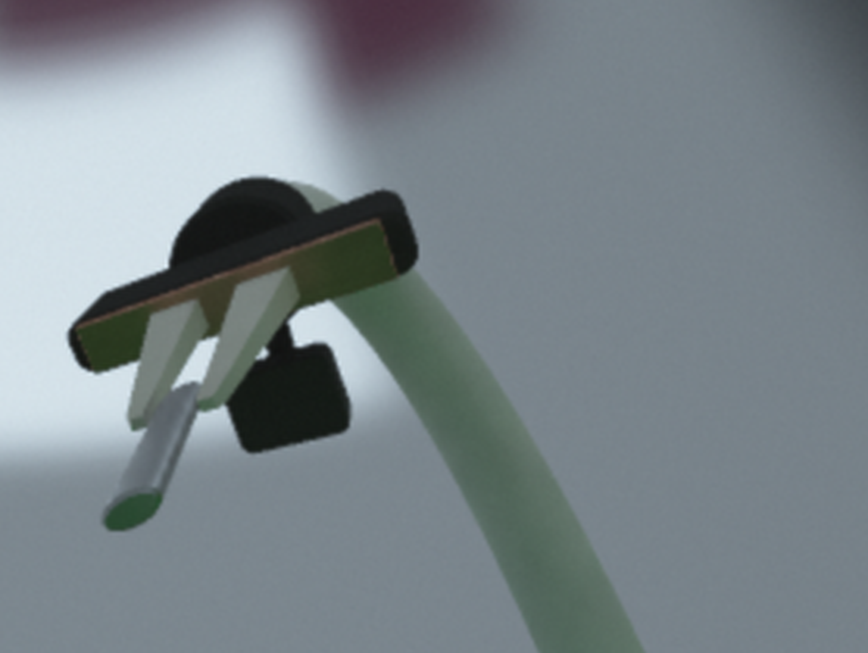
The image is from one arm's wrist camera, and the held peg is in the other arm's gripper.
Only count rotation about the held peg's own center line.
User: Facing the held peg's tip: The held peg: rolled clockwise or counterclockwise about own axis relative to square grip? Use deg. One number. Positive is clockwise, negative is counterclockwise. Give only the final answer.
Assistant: -19

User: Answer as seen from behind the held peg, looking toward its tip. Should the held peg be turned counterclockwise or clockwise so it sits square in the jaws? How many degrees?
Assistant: Counterclockwise, 19°

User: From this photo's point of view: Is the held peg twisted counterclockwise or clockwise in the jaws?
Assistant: Counterclockwise

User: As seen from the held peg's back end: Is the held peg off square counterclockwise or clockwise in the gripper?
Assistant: Clockwise
